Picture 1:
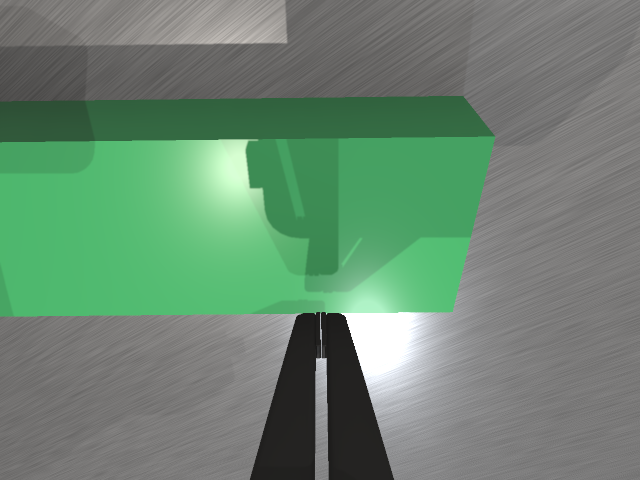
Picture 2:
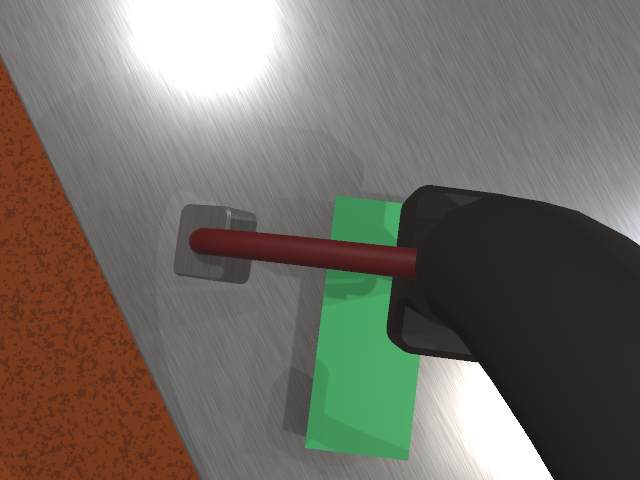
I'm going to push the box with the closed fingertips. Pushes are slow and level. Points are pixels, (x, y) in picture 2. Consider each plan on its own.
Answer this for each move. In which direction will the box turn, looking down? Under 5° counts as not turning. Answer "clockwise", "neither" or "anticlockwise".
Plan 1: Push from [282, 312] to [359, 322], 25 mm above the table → neither
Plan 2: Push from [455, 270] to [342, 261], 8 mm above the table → anticlockwise
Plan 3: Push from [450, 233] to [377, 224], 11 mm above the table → anticlockwise
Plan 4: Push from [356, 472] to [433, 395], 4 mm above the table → anticlockwise
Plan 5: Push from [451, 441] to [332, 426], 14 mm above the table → clockwise
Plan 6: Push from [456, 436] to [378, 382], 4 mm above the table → clockwise
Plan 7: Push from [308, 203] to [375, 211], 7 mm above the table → clockwise
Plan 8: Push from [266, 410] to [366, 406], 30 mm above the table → anticlockwise
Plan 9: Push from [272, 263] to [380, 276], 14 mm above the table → clockwise
